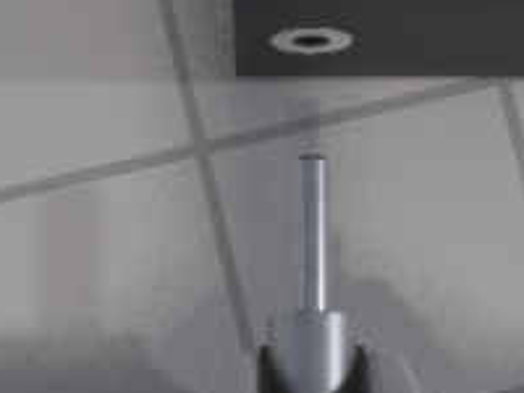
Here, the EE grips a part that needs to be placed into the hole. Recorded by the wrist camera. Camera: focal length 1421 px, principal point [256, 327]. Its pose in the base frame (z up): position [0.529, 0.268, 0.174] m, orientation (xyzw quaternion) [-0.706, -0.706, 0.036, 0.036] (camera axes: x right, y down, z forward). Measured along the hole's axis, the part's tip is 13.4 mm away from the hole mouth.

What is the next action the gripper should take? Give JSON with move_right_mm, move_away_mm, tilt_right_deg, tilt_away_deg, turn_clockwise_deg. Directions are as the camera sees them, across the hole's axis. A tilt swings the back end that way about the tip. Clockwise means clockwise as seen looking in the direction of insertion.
{"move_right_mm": 0.0, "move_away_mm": -0.1, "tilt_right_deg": 0, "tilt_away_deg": 0, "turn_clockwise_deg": 0}

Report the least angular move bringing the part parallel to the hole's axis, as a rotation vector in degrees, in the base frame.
[0, 0, 0]

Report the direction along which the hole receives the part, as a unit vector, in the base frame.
[-1.00, 0.00, 0.00]

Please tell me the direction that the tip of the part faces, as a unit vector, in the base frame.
[-1.00, 0.00, 0.00]
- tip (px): [311, 157]
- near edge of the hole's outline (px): [311, 34]
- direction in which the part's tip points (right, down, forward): [0.00, -0.99, 0.10]
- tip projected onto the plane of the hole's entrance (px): [311, 41]
